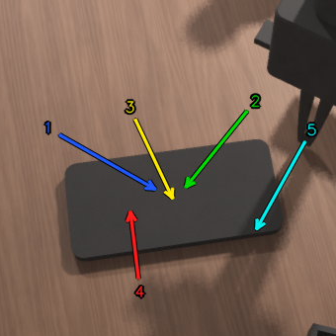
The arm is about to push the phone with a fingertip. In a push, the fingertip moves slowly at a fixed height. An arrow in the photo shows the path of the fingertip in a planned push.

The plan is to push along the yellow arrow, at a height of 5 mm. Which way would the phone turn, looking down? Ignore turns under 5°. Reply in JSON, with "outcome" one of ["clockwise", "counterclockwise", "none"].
{"outcome": "none"}

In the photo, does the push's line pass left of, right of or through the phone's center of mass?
Through it

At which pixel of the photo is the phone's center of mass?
(173, 198)
